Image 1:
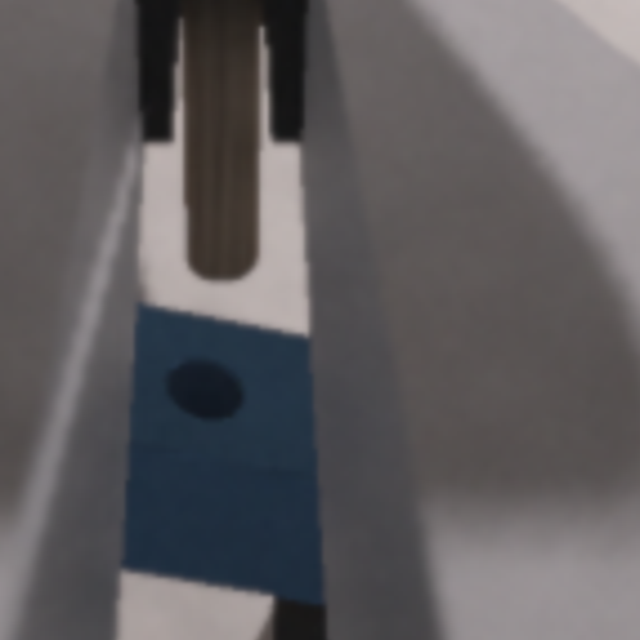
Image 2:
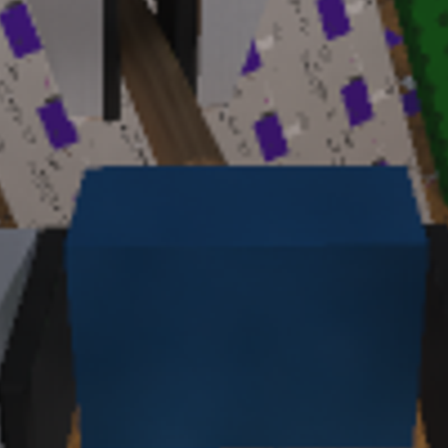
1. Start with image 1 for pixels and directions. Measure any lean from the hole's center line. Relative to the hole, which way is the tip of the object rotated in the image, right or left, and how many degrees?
Right, 13 degrees
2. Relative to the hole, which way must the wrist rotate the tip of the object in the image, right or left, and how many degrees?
Left, 13 degrees
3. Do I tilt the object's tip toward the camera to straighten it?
Yes.
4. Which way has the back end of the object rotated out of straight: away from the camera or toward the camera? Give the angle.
Toward the camera, 10°
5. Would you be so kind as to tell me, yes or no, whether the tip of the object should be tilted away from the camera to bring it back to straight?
No
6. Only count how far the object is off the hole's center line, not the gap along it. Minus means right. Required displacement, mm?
-2.4 mm
